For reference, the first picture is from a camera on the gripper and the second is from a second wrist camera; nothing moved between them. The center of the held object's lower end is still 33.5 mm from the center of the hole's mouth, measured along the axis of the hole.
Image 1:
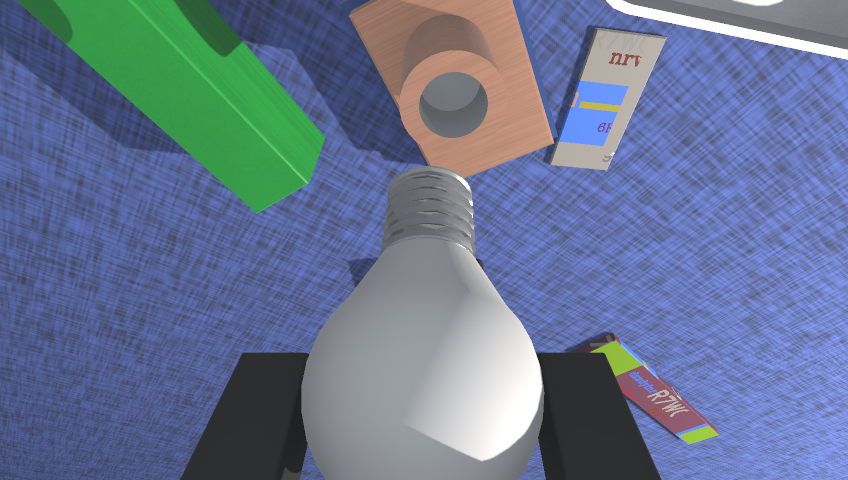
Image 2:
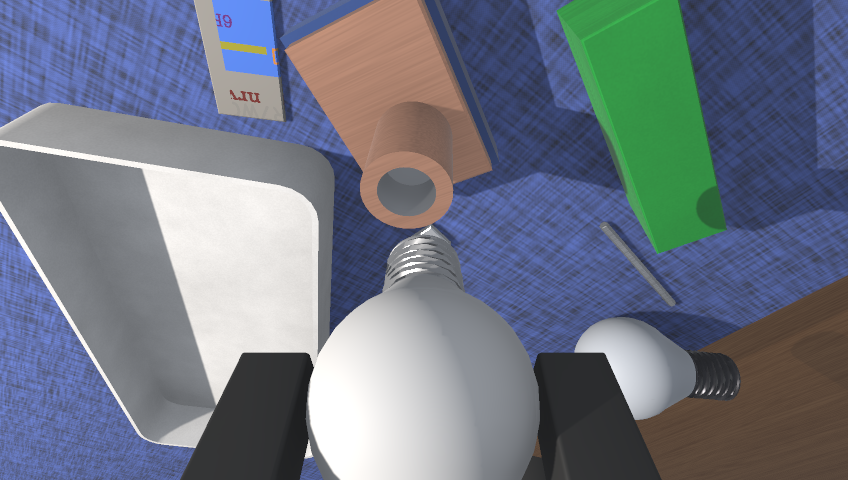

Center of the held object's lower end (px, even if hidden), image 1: (430, 194)
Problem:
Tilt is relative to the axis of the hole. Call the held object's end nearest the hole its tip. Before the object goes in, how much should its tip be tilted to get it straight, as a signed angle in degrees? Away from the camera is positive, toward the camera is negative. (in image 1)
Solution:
+12°
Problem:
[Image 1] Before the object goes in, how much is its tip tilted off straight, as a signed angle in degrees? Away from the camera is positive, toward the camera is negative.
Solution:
-12°
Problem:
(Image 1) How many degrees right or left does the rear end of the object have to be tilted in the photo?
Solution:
4° right.
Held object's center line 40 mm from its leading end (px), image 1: (422, 406)
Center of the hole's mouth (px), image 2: (406, 192)
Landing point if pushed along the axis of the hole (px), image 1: (427, 119)
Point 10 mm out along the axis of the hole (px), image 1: (456, 124)
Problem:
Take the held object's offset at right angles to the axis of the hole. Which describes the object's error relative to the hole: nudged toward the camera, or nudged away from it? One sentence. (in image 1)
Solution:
It's nudged away from the camera.
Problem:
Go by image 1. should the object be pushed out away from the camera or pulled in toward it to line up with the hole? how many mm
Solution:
pulled in toward the camera, 2.7 mm
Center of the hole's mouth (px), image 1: (453, 106)
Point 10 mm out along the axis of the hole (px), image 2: (403, 213)
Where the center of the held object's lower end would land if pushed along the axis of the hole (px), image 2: (428, 183)
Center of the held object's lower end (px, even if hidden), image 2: (423, 265)
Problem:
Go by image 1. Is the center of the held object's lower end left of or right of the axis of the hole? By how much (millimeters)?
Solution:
Left, 6.9 mm
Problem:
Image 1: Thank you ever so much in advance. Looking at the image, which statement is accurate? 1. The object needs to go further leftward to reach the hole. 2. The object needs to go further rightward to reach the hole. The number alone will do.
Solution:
2
